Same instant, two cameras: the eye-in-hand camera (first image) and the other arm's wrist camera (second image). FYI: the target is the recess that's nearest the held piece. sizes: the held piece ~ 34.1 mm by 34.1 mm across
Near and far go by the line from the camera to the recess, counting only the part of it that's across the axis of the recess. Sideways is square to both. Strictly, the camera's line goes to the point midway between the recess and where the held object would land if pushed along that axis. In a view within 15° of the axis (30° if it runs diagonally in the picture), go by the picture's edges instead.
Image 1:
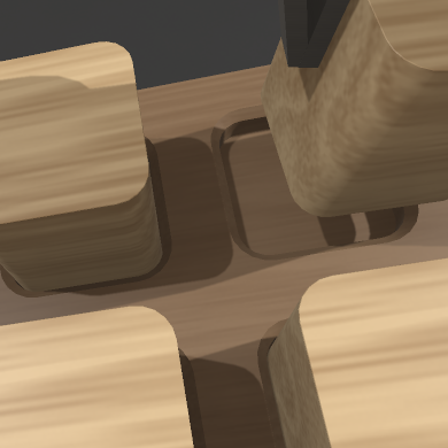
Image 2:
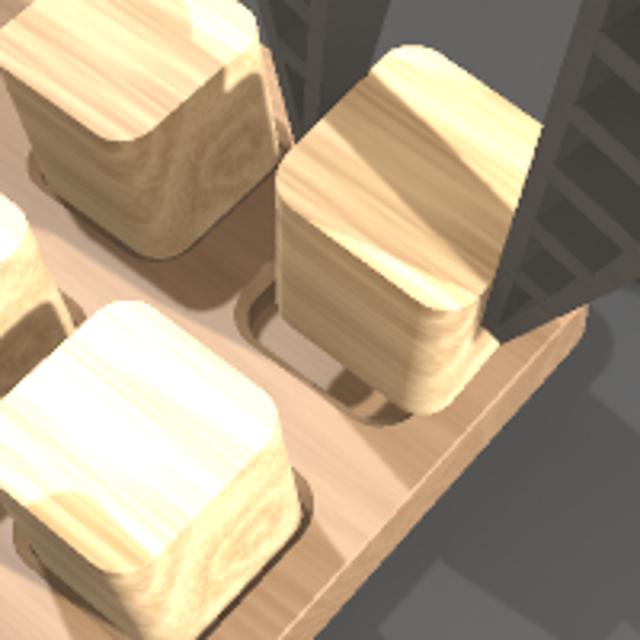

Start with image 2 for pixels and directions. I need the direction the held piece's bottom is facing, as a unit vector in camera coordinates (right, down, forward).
[-0.11, 0.38, 0.92]

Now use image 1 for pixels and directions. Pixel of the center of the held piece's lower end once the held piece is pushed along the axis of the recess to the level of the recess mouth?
(344, 162)

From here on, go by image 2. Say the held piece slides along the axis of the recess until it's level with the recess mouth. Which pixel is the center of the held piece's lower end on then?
(410, 325)

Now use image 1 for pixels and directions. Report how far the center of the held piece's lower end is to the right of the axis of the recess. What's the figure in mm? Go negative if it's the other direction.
6

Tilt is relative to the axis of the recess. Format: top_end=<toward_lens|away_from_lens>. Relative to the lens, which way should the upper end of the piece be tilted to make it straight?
top_end=toward_lens

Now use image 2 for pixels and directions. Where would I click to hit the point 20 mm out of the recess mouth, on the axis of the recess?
(366, 236)

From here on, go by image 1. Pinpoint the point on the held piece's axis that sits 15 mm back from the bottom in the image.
(395, 81)

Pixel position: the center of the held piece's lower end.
(357, 134)

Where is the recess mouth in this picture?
(308, 170)

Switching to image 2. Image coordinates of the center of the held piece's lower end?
(408, 293)

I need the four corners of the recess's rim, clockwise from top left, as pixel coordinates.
(229, 316), (363, 187), (515, 290), (385, 430)

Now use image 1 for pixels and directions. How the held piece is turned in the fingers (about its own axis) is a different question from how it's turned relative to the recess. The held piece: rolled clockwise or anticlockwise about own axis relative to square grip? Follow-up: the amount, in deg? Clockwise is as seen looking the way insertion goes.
8.8° anticlockwise

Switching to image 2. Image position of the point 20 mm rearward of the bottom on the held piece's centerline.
(419, 234)

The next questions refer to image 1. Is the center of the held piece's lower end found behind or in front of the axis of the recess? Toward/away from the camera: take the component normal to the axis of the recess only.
behind

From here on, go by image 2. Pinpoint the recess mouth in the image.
(373, 303)

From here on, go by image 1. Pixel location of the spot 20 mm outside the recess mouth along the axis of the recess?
(330, 113)
